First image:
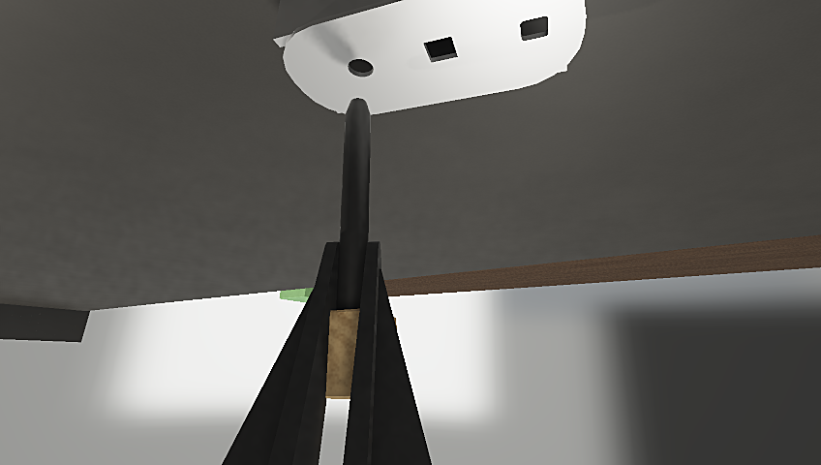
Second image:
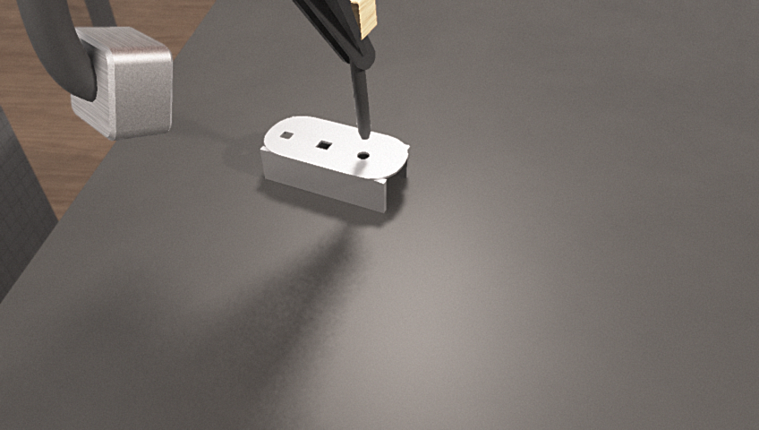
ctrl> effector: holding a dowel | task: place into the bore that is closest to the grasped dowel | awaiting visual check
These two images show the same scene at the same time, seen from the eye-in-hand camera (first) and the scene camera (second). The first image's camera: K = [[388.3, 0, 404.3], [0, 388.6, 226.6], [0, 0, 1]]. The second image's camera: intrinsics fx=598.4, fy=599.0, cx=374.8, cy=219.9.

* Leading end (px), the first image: x=358, y=103
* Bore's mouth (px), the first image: x=360, y=68
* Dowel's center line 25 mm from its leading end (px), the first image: x=355, y=184
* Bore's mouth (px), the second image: x=363, y=155
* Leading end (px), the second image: x=365, y=137
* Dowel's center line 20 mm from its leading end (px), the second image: x=361, y=103
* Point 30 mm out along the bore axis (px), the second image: x=361, y=105
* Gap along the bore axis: 10 mm
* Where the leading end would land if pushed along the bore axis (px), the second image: x=365, y=153
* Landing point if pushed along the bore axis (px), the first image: x=361, y=72

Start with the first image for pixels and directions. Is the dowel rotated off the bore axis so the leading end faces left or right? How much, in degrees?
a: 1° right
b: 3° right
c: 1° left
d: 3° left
d

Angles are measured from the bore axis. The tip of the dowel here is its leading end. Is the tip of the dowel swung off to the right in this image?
No.

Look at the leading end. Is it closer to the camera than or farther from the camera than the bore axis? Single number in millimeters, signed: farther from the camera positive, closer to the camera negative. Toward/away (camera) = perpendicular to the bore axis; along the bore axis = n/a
2

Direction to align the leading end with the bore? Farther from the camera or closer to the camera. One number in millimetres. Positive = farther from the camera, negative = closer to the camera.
-2

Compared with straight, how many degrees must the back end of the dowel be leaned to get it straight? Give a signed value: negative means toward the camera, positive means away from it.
+3°

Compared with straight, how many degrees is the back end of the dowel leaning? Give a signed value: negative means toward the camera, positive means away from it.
-3°
